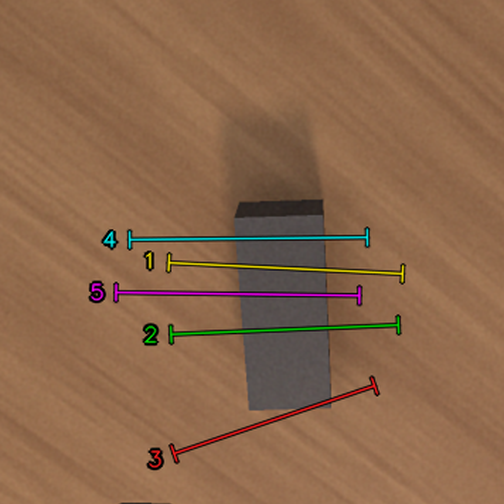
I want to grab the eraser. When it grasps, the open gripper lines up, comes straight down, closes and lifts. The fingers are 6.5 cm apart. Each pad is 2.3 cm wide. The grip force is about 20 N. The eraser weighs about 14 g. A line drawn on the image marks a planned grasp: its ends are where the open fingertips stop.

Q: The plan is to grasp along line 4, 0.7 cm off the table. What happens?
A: It's held firmly, and lifts cleanly.
